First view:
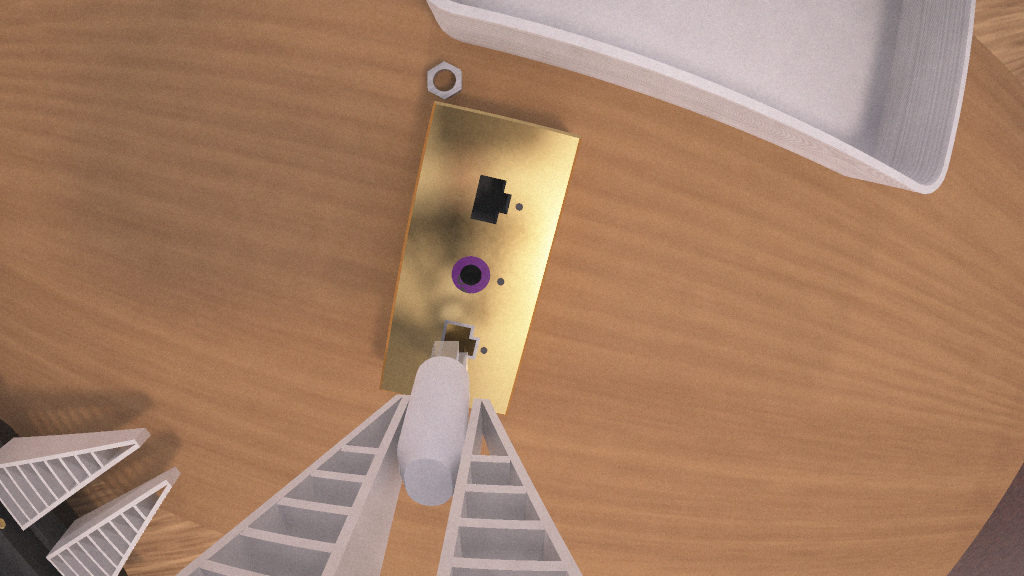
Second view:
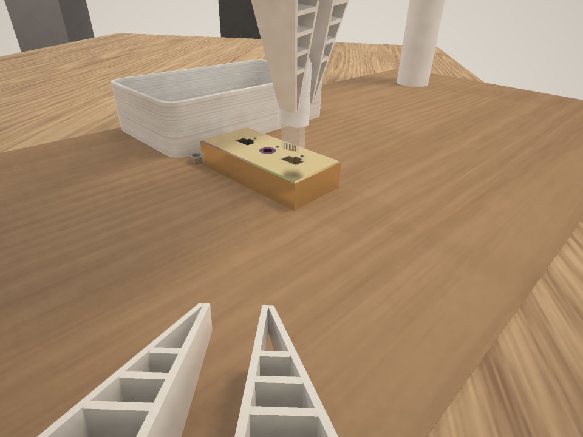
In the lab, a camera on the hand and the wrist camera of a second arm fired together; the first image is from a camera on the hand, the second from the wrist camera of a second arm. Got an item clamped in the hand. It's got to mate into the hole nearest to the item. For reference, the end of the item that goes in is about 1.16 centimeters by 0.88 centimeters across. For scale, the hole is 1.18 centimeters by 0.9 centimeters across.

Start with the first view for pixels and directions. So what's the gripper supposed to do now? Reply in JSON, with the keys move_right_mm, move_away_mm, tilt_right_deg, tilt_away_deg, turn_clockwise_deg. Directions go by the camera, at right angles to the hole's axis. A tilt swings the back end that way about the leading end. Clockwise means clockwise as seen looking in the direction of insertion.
{"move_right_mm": 1.5, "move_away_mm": -1.5, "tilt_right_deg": 0, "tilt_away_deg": 0, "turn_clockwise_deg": 13}
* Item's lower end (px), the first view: (447, 360)
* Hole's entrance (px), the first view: (455, 344)
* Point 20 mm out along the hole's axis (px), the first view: (450, 376)
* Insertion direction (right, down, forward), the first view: [-0.05, -0.29, 0.96]
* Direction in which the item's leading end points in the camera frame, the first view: [-0.05, -0.30, 0.95]
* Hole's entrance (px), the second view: (292, 160)
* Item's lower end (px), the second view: (292, 149)
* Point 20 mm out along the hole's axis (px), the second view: (293, 127)
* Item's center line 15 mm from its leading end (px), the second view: (293, 123)
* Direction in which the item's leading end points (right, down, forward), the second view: [-0.03, 0.85, 0.53]
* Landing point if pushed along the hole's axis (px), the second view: (292, 161)
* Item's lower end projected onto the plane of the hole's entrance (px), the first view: (449, 348)

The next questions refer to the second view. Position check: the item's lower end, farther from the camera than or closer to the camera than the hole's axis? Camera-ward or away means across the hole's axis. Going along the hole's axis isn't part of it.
Closer
